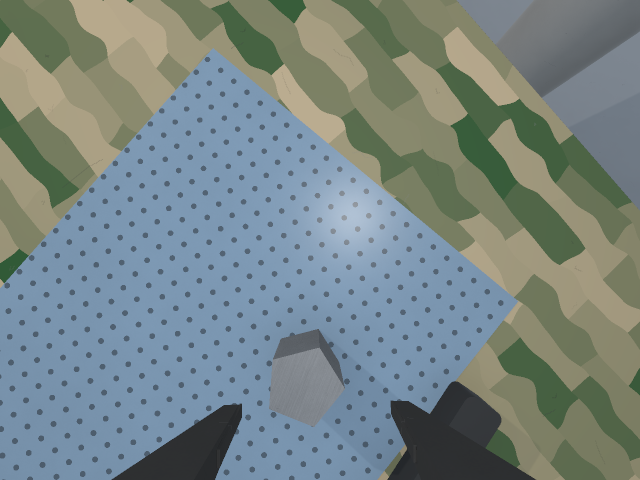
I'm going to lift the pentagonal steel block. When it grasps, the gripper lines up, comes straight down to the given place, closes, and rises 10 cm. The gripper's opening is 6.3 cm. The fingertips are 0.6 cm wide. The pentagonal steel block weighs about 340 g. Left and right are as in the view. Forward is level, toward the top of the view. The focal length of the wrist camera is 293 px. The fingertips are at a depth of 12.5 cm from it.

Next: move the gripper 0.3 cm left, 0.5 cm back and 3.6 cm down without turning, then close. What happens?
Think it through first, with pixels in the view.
Open fingertips: (252, 383) and (367, 381)
Their height above the table: 3.4 cm
Way in: clear.
The fingers overlap it by 0.4 cm from their tips.
Width at the pads: 3.9 cm
Once gripped, the pads press on it head-on.
Weight: about 340 g
Center of mass: (305, 371), 0.2 cm horizontally from the middle of where it's gripped
The pads can hold that.
Answer: It's held firmly, and lifts cleanly.

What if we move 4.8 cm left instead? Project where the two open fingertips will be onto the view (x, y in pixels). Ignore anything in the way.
(127, 411) and (278, 408)

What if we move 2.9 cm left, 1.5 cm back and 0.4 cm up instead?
(167, 454) and (322, 450)

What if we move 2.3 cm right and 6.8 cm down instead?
(303, 354) and (399, 352)

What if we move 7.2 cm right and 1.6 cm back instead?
(412, 448) and (558, 444)

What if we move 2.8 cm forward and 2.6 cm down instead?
(255, 328) and (377, 325)

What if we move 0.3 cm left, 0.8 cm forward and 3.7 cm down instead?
(252, 359) and (366, 357)

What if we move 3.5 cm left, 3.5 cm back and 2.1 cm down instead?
(179, 461) and (308, 458)
